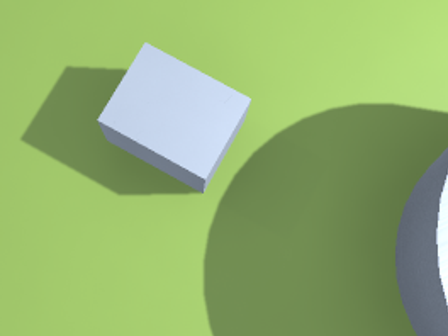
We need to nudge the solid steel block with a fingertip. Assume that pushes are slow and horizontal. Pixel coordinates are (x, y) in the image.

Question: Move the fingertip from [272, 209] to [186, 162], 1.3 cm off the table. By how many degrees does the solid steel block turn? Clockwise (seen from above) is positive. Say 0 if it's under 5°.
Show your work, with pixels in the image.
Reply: In the image, it goes mostly left.
The center of mass is at [175, 120].
The push's line passes below the center of mass.
Pushing left, below the center of mass, turns it clockwise.
Answer: 17
